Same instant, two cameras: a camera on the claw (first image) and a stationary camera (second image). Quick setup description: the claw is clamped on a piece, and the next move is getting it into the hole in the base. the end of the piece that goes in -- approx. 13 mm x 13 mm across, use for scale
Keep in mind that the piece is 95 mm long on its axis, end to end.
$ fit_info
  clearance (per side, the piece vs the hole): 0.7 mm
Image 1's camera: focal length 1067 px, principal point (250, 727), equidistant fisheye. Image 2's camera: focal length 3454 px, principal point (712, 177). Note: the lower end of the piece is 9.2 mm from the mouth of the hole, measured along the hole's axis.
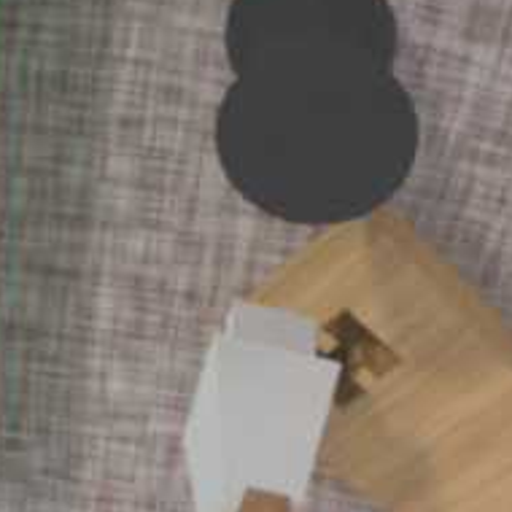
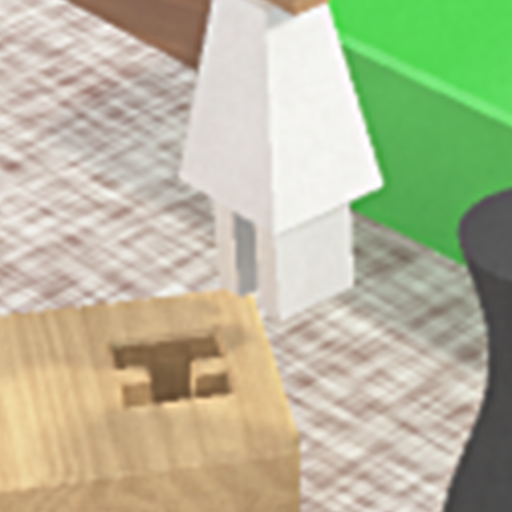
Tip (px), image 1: (263, 339)
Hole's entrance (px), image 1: (343, 362)
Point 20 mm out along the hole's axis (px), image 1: (348, 428)
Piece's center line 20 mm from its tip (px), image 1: (258, 415)
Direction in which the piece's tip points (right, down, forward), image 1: [0.05, -0.81, 0.58]
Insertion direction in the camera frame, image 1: [0.03, -0.78, 0.63]
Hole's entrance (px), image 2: (171, 367)
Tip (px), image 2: (286, 287)
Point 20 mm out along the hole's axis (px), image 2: (167, 245)
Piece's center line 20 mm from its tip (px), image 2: (279, 160)
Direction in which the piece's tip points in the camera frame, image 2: [-0.01, 0.86, 0.50]
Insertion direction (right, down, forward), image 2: [-0.06, 0.84, 0.54]
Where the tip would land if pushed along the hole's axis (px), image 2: (287, 342)
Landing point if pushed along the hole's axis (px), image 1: (265, 311)

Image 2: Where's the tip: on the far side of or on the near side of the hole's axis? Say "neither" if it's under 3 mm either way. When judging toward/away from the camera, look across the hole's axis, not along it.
Far side

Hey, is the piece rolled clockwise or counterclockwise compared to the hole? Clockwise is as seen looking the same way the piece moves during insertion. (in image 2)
Counterclockwise

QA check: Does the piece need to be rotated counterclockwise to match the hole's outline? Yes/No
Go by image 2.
No

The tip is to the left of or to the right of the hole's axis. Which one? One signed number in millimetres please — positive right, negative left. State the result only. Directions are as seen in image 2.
+15.8

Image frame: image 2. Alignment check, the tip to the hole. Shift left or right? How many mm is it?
Left, 15.8 mm

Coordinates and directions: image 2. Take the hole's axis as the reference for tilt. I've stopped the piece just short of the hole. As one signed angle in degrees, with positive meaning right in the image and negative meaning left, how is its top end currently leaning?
-2°
